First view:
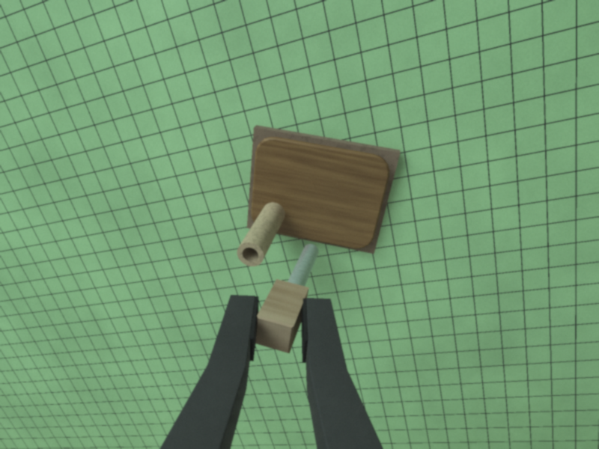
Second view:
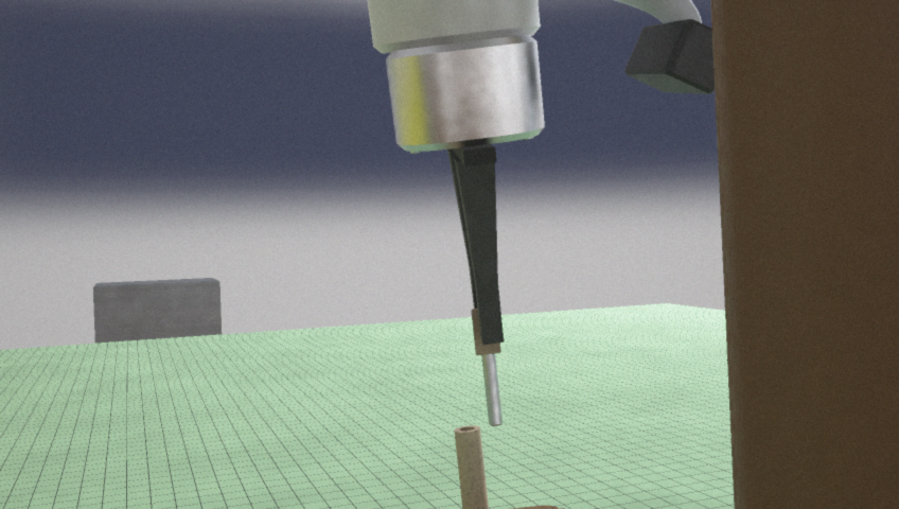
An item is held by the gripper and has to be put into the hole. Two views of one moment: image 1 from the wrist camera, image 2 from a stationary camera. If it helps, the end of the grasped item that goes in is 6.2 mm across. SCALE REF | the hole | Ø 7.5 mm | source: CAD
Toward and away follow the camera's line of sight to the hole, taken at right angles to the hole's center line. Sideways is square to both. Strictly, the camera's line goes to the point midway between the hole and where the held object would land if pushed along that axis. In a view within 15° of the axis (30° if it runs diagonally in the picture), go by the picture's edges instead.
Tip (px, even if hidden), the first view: (311, 249)
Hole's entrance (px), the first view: (250, 254)
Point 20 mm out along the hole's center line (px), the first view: (235, 280)
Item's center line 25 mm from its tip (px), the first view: (296, 284)
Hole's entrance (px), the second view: (467, 428)
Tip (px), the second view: (495, 425)
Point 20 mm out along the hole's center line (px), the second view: (462, 387)
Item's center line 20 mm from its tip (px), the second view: (491, 379)
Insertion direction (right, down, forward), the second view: [0.11, 0.99, 0.02]
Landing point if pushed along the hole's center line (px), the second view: (497, 440)
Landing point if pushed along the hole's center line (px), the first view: (314, 241)
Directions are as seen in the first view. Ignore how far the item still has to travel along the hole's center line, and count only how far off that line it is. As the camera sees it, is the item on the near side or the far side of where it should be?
the near side
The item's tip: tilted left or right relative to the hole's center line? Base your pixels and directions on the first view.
Right
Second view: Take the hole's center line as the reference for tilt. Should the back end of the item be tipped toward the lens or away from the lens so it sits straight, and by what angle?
Toward the lens, 3.7°
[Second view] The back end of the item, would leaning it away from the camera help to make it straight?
No
